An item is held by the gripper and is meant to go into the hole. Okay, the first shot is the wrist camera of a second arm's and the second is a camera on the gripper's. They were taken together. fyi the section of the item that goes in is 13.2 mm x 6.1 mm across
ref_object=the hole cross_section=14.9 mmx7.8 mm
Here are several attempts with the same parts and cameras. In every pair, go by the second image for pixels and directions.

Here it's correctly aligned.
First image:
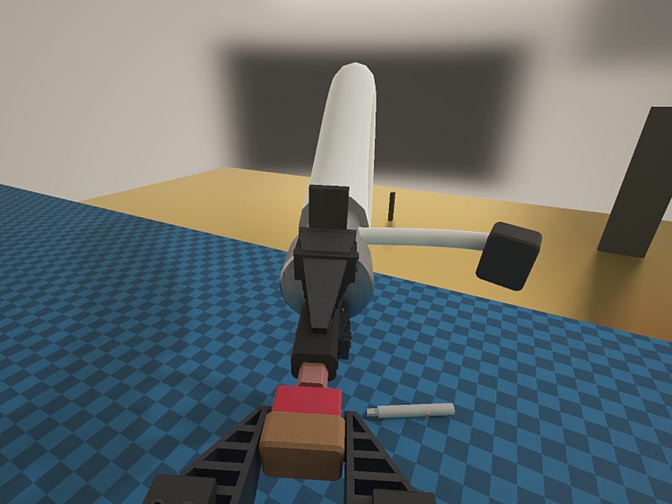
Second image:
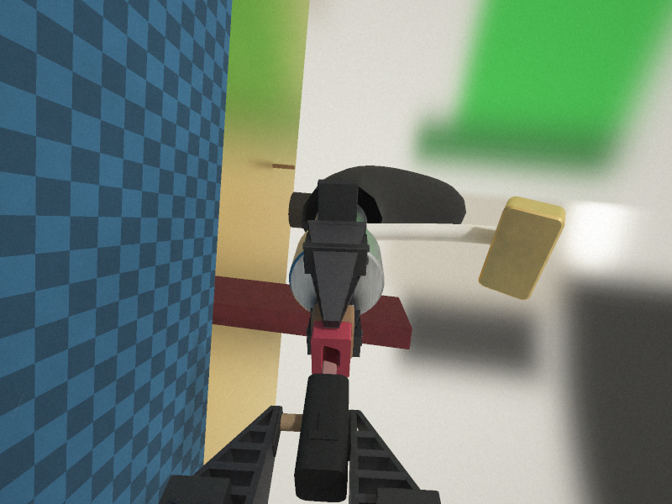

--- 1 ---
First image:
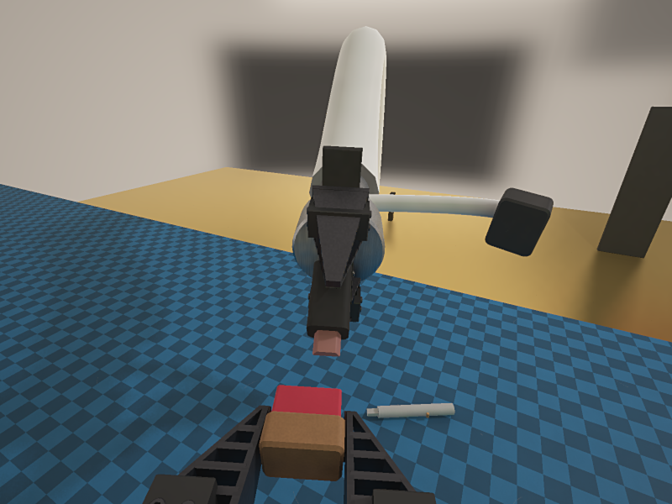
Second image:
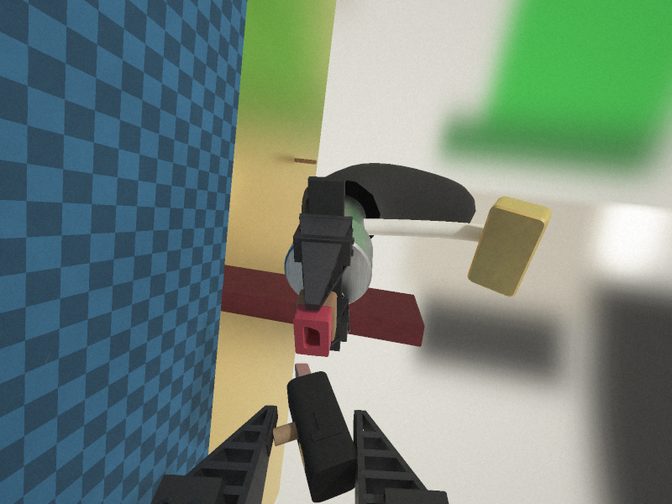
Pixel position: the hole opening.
[311, 338]
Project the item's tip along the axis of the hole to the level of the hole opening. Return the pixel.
[311, 331]

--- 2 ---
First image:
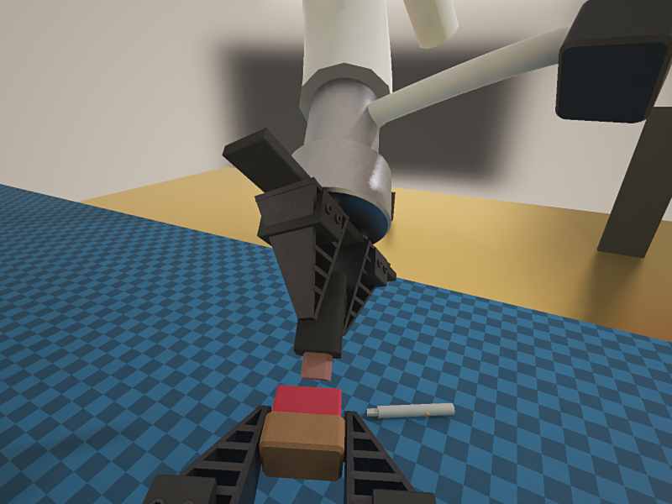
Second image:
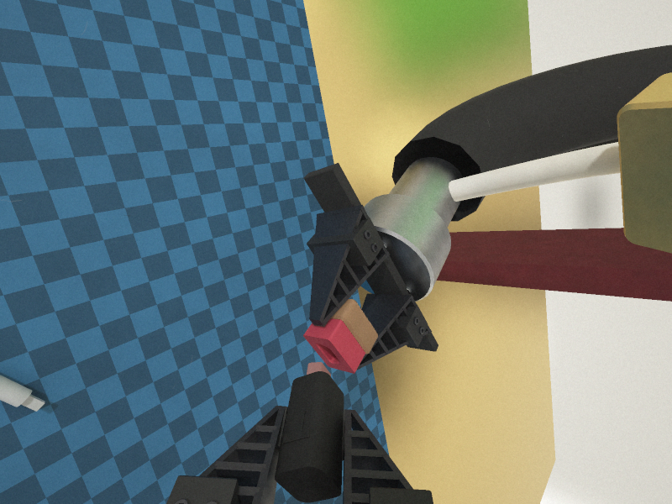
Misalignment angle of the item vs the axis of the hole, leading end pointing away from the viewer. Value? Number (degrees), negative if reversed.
26.2
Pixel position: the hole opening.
[328, 354]
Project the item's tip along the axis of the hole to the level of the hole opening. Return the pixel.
[331, 353]

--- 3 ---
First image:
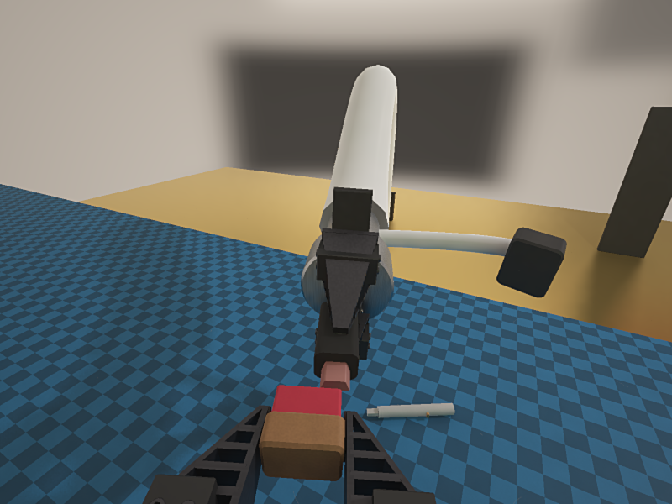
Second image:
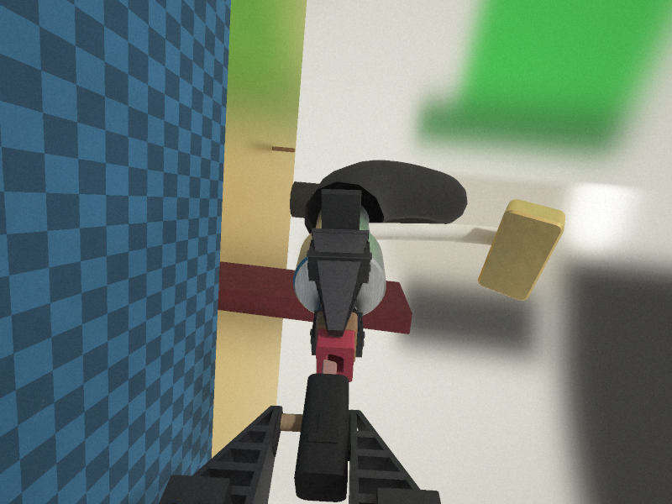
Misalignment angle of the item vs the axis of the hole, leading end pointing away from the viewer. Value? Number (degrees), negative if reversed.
0.0
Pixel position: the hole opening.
[334, 365]
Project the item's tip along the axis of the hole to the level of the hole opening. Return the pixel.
[331, 351]

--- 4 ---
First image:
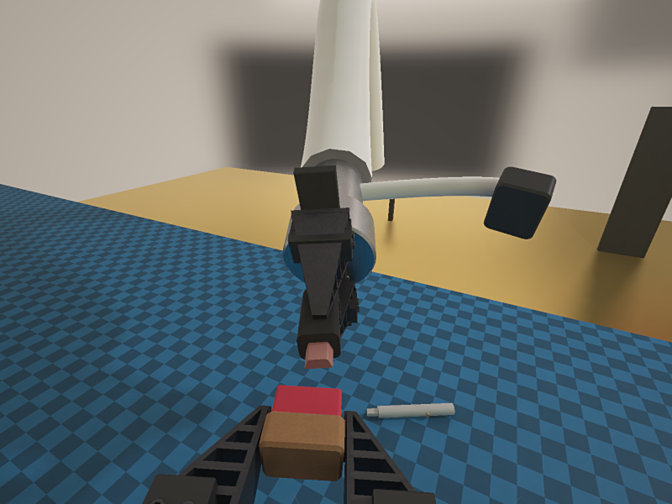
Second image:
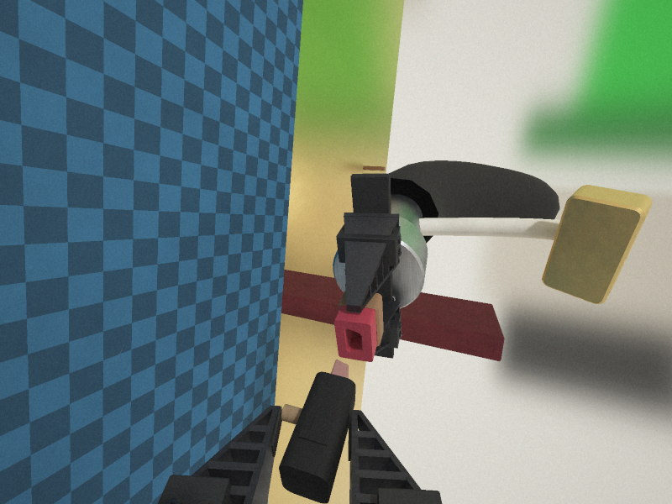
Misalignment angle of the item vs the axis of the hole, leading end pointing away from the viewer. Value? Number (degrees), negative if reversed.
-2.6
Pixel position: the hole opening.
[353, 341]
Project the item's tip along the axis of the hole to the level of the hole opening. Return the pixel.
[353, 338]
